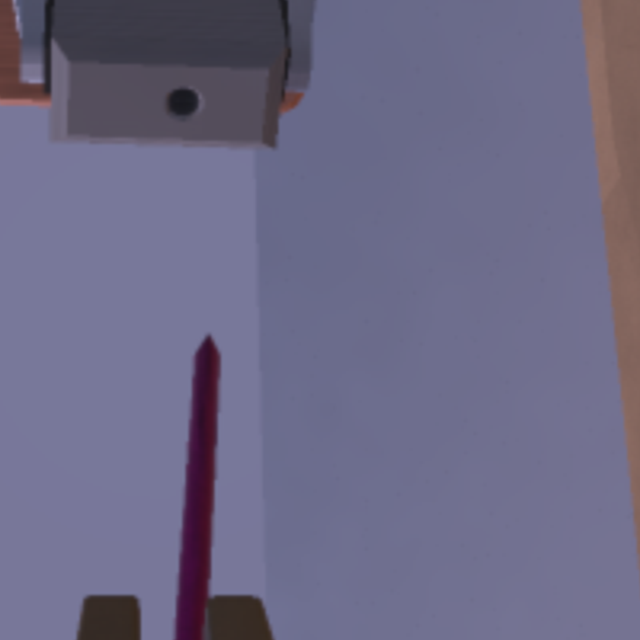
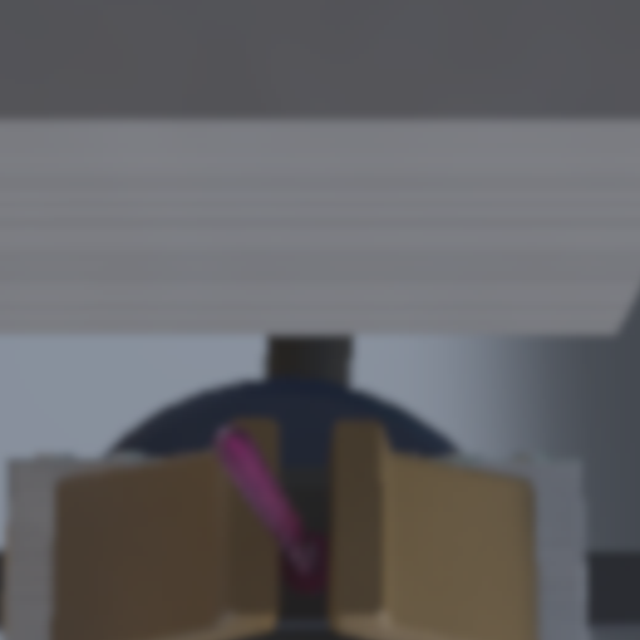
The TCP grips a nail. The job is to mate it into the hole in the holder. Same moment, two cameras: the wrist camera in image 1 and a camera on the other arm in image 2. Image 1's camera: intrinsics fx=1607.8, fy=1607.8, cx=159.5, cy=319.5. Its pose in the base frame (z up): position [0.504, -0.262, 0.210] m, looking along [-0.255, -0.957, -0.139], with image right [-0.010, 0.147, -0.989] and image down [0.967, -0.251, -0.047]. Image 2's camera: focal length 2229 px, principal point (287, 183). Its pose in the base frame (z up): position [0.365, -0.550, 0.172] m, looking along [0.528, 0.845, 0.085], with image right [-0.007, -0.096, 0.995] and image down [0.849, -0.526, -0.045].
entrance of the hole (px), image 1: (183, 103)
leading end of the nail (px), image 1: (208, 335)
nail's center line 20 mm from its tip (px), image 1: (202, 447)
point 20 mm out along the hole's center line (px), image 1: (188, 182)
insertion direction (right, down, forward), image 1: [-0.02, -0.59, 0.80]
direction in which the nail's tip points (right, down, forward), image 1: [0.06, -0.54, 0.84]
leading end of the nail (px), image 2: (227, 435)
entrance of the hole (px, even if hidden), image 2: (225, 187)
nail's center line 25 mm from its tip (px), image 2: (260, 488)
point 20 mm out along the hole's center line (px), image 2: (234, 305)
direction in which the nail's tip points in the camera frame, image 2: [-0.08, -0.28, -0.96]
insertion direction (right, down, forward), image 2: [0.00, -0.33, -0.94]
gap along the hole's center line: 50.8 mm
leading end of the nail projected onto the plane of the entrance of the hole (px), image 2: (199, 196)
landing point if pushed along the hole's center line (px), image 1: (192, 106)
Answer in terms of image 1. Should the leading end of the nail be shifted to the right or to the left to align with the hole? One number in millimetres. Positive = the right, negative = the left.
-1.2
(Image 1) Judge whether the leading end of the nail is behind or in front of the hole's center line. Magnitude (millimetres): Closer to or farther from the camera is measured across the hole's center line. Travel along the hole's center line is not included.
0.6 mm behind
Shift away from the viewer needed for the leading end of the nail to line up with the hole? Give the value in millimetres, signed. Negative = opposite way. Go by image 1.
-0.6
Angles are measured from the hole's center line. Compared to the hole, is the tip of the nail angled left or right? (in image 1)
Right.
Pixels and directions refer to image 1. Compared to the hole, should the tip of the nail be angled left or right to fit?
Left.
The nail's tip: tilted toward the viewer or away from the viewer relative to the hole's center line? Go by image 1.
away
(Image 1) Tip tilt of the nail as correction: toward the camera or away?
As correction, the tip should be tilted 4° toward the camera.
